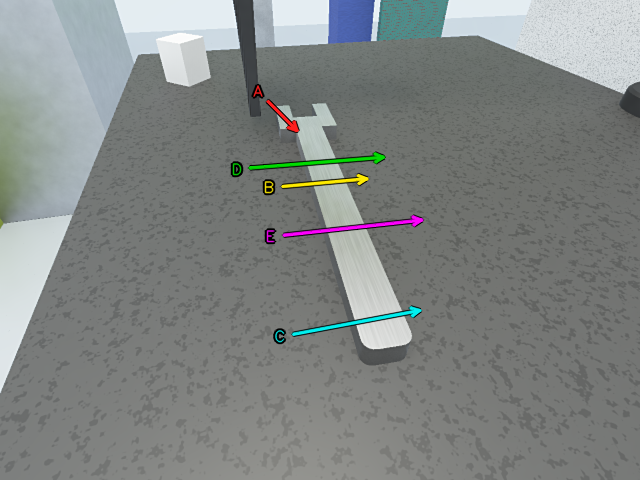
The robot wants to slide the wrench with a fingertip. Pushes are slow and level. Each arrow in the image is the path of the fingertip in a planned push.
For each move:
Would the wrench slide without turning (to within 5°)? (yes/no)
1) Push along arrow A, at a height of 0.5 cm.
yes
